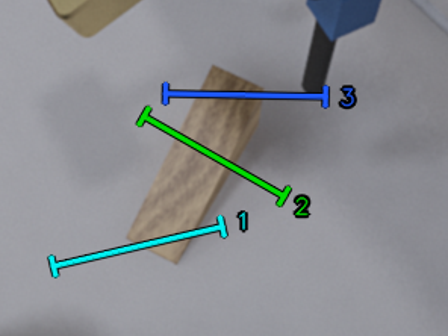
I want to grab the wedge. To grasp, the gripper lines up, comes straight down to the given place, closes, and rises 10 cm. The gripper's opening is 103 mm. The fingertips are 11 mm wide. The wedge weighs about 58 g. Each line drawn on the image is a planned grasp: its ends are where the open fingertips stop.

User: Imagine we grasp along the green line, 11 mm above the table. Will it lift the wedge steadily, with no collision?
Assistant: Yes.
